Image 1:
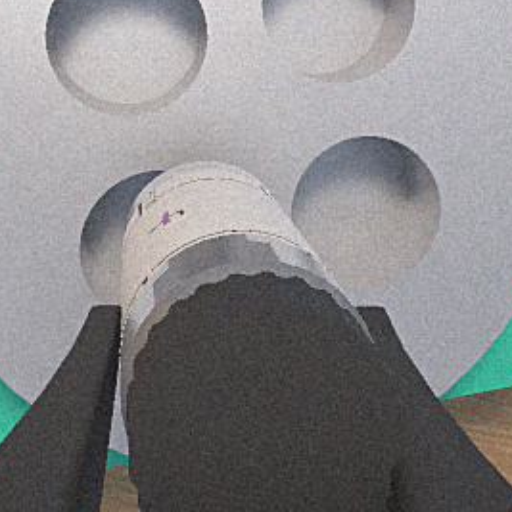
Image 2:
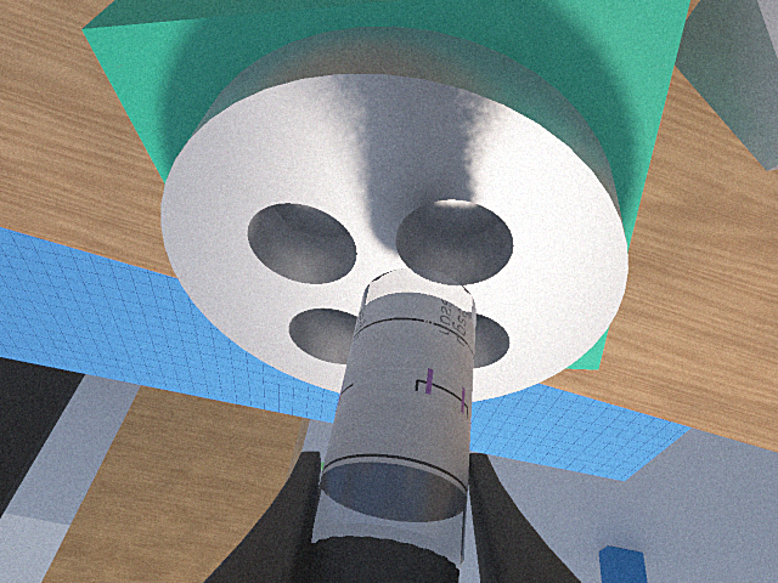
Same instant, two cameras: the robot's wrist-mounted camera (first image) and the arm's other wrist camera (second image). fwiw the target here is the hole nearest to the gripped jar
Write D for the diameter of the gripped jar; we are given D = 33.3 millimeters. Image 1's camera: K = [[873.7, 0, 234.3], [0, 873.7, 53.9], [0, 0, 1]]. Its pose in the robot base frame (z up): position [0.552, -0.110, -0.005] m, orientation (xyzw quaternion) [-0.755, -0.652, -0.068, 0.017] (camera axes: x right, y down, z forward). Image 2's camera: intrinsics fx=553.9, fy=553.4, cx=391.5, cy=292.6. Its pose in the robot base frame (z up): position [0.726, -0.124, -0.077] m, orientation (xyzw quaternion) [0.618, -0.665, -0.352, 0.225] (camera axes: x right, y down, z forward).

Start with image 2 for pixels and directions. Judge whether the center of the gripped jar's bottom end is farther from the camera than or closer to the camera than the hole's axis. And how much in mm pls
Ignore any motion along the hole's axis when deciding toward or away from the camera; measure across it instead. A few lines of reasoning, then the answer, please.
Image 2: leading end at [419, 302], hole at [453, 246]
Image 1: leading end at [203, 239], hole at [159, 248]
Let g be the gap along the axis, d the offset away from image 2's camera, and s the offset to the right in image 2
s ≈ -8.3 mm
In image 2 it looks 17.3 mm out along the axis: 0.69 g + 0.72 d + 0.03 s = 17.3
In image 1 it looks -0.5 mm out along the axis: 0.28 g - 0.95 d - 0.13 s = -0.5
Solving: g = 18.1 mm, d = 7.0 mm
Answer: 7.0 mm farther
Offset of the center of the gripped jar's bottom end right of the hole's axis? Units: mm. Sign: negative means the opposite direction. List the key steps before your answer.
Leading end at [419, 302], hole at [453, 246]
Gap along the axis ≈ 18.0 mm
Pushed straight in, it lands at [425, 259]
Its miss has a component of 26.9 px left
Scale that way ≈ 3.25 px/mm
Offset = 26.9 / 3.25 = 8.3 mm
Answer: -8.3
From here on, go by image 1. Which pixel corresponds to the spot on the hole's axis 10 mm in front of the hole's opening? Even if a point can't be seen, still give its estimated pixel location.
[161, 261]
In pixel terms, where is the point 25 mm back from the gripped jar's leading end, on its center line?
[216, 277]
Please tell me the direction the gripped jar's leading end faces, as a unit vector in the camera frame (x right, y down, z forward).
[-0.12, -0.06, 0.99]
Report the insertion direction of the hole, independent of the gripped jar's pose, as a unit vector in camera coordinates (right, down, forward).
[-0.12, -0.06, 0.99]
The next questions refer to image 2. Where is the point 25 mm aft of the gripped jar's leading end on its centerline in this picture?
[409, 374]
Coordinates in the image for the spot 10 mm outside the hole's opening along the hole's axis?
[451, 269]
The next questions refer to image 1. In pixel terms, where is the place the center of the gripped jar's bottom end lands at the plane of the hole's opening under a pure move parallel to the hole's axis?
[196, 217]
